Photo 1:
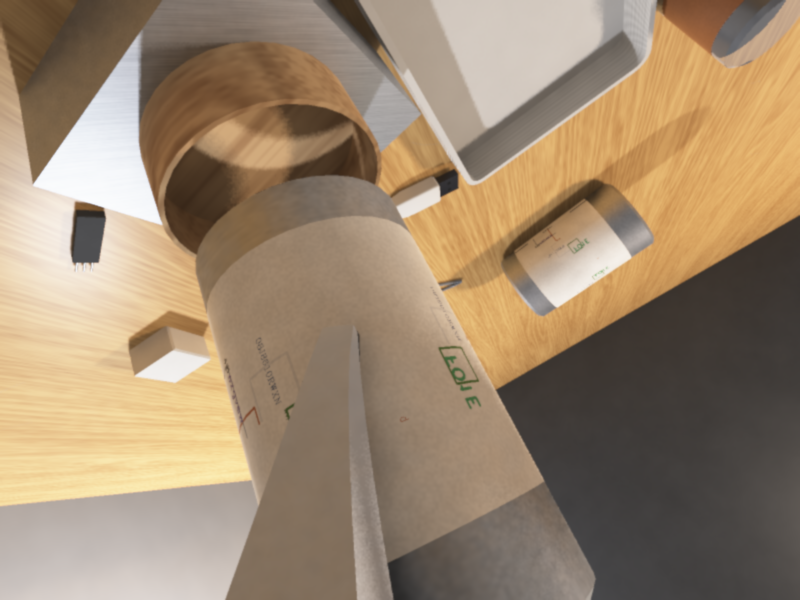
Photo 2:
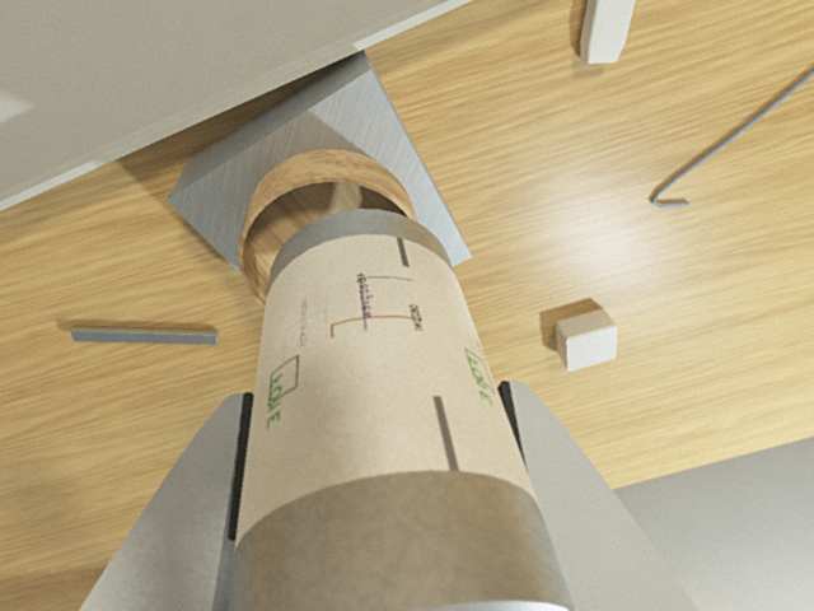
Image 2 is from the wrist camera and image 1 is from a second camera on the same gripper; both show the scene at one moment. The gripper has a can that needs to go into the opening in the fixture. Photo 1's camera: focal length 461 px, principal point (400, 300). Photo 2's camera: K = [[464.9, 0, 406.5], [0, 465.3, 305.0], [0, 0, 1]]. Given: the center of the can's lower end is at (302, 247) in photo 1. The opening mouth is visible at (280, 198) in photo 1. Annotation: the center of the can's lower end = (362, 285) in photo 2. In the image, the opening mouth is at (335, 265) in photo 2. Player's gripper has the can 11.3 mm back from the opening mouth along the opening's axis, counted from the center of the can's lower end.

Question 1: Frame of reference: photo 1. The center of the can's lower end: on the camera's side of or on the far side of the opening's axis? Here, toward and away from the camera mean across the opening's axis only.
Far side

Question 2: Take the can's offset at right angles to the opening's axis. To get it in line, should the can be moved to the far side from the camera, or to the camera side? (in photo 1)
To the camera side, 8 mm.

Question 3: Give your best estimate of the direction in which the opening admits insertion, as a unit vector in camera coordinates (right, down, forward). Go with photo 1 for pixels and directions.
[-0.44, -0.80, 0.41]

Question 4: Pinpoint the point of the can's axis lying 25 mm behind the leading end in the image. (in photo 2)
(369, 345)

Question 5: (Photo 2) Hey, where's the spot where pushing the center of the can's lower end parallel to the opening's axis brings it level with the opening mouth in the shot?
(360, 264)

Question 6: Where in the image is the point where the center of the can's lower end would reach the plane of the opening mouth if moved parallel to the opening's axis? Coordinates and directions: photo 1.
(288, 216)
